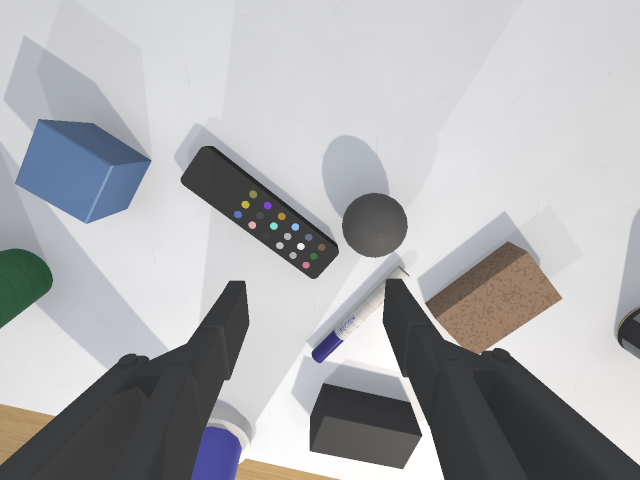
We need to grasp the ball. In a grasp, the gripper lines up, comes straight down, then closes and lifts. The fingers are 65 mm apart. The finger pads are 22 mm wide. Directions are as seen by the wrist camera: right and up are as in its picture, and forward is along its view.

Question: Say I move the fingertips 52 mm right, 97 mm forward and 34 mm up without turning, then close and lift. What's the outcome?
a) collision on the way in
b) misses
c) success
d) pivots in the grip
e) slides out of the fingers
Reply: e
